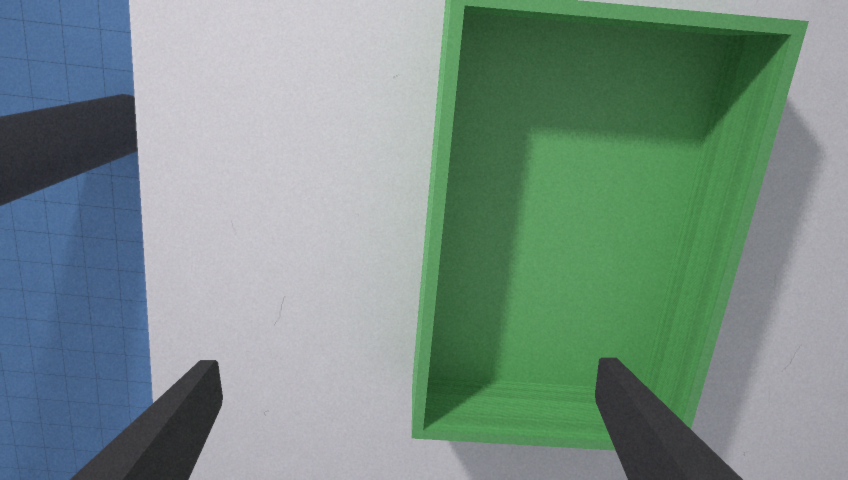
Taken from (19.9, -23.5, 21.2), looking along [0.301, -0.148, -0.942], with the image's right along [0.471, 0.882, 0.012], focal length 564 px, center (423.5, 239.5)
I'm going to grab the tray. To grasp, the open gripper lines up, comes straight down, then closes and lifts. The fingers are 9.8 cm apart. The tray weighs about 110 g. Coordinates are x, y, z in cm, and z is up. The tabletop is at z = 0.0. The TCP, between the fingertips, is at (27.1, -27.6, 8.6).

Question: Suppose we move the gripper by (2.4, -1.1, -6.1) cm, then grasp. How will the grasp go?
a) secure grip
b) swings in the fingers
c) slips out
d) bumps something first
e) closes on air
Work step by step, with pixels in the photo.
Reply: Open fingertips: (285, 349) and (545, 348)
Their height above the table: 2.5 cm
Way in: clear.
The fingers overlap it by 1.4 cm from their tips.
Width at the pads: 0.4 cm
Once gripped, the pads press on it head-on.
Weight: about 110 g
Center of mass: (565, 231), 6.8 cm horizontally from the middle of where it's gripped
The pads can hold that.
Answer: a

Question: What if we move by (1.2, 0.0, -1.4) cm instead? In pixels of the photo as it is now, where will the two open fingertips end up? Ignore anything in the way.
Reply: (261, 384) and (598, 382)

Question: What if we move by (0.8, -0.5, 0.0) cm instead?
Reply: (220, 410) and (589, 407)
